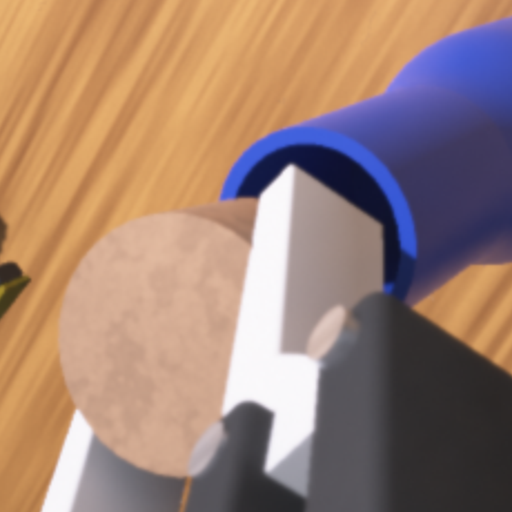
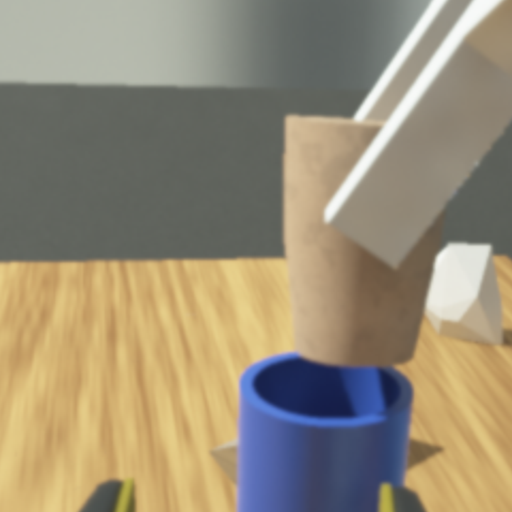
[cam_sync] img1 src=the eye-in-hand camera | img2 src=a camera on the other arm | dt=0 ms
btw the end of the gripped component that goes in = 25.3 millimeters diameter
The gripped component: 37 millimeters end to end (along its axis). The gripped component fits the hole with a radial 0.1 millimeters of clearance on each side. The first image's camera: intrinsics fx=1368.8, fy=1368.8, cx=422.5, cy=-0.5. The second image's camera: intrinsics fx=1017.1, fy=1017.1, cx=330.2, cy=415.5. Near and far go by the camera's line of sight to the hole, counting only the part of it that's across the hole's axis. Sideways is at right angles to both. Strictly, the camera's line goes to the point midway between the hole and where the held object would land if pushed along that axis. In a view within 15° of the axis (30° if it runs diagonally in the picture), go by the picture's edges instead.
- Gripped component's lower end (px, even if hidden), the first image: x=306, y=279
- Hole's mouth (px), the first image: x=313, y=238
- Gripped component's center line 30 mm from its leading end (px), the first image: x=204, y=329
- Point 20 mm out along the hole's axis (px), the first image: x=233, y=279
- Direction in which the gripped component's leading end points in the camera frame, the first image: [0.28, 0.02, 0.96]
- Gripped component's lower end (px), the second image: x=354, y=351
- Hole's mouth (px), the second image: x=326, y=385
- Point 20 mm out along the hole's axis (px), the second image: x=333, y=273
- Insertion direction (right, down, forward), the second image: [-0.05, 0.89, 0.45]
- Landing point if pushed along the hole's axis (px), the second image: x=351, y=388
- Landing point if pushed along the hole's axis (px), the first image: x=330, y=265

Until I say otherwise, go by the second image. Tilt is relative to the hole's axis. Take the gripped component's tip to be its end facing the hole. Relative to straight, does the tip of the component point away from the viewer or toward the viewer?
toward

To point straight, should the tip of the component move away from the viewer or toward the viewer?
away
